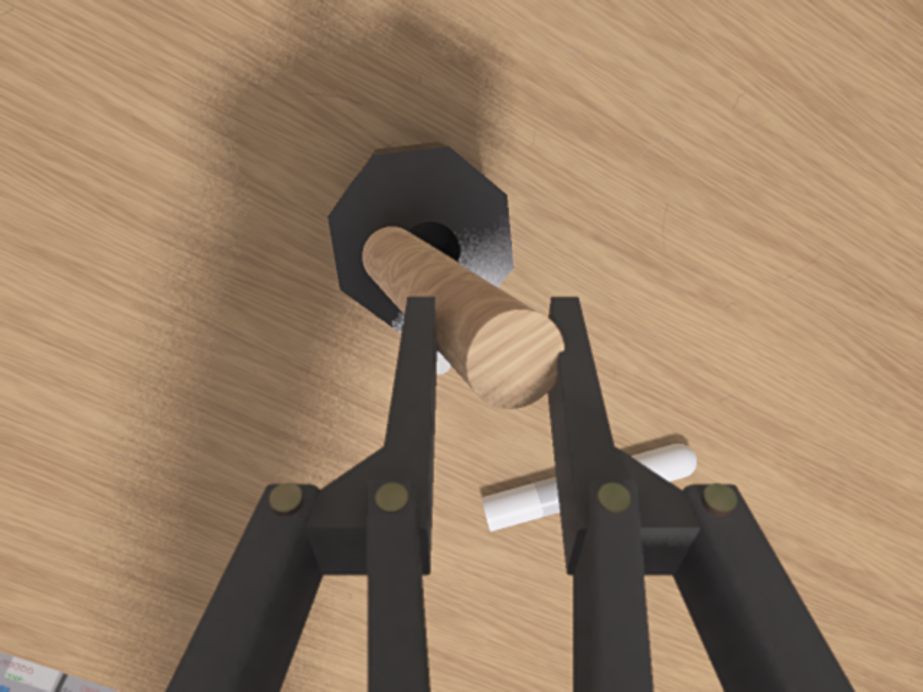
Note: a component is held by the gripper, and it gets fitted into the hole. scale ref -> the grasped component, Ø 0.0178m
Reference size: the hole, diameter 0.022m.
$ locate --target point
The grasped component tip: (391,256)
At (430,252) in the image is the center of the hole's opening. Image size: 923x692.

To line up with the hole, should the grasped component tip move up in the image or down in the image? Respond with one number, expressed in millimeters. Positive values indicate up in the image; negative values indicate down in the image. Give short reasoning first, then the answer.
Tip at (391,256), hole at (430,252)
Gap along the axis ≈ 39.3 mm
Pushed straight in, it lands at (391,236)
Its miss has a component of 16.2 px up in the image
Scale that way ≈ 2.76 px/mm
Offset = 16.2 / 2.76 = 5.9 mm
=> -5.9
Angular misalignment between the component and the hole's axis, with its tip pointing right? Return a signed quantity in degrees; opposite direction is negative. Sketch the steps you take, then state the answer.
Tip at (391,256)
50 mm back along its center line: (434,291)
If it were straight, that would be at (392,293)
The difference has a component of 41.8 px right
At about 4.19 px/mm, that's 41.8 / 4.19 = 10.0 mm
Its back end leans asin(10.0 / 50) = 12° that way, so its tip points left
=> -12
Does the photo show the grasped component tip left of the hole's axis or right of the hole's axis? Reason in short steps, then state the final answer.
Tip at (391,256), hole at (430,252)
Gap along the axis ≈ 39.3 mm
Pushed straight in, it lands at (391,236)
Its miss has a component of 39.0 px left
Scale that way ≈ 2.78 px/mm
Offset = 39.0 / 2.78 = 14.0 mm
=> Left
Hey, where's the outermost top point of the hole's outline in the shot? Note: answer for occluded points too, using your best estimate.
(430,221)
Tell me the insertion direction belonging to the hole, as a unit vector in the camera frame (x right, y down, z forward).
[-0.10, -0.30, 0.95]
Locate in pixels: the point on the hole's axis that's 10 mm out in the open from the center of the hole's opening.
(432,257)
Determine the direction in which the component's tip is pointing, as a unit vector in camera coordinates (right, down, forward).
[-0.29, -0.29, 0.91]
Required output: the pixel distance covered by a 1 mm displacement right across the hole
2.8
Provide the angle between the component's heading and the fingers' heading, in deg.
35°
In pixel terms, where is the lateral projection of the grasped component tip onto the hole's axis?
(437,274)
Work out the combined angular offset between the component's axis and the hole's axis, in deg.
12°
